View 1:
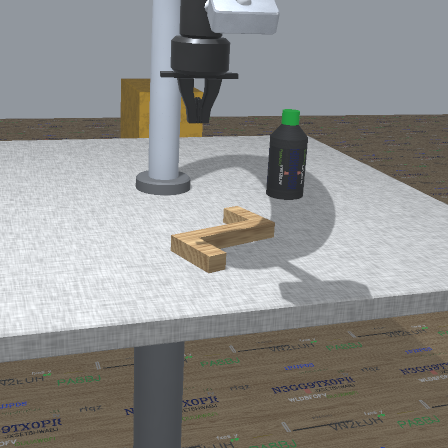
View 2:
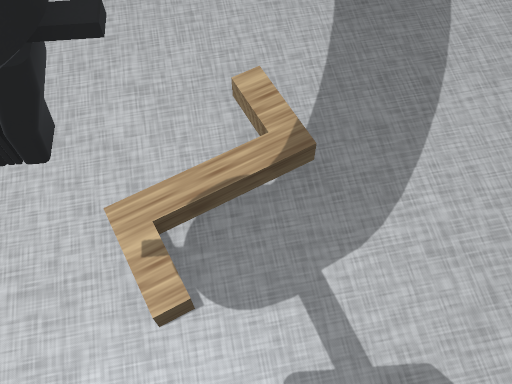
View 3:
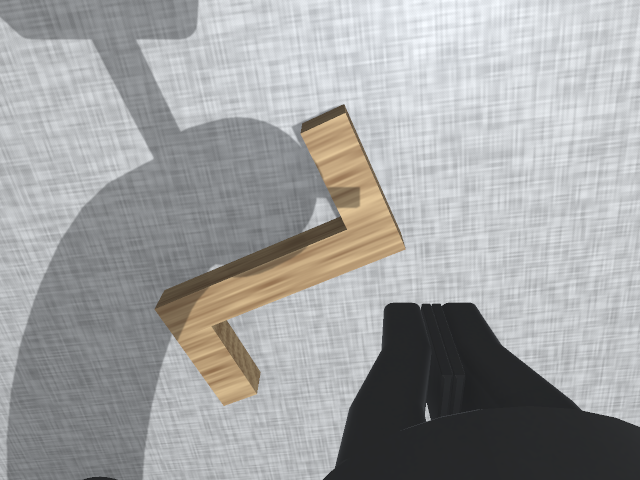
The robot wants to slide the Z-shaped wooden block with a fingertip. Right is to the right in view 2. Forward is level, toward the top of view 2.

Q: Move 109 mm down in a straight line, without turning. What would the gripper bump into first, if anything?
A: Nothing
